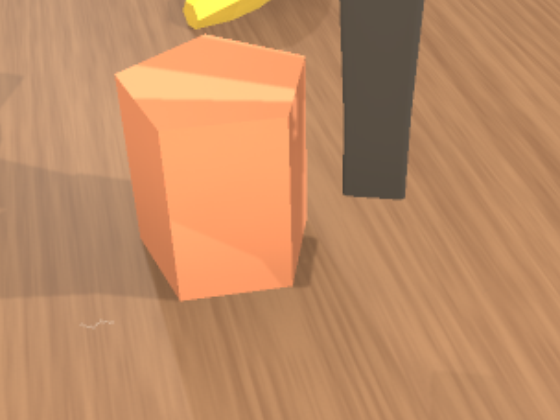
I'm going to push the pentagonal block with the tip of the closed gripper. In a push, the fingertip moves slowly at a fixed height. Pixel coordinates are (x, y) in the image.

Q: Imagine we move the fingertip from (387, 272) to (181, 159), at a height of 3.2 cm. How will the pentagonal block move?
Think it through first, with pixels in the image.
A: In the image, it goes mostly left.
The center of mass is at (221, 168). Projected to the push's height, it's at (218, 123).
The push's line passes below the center of mass.
Pushing left, below the center of mass, turns it clockwise.
Answer: It slides, and turns clockwise by about 20° (seen from above).
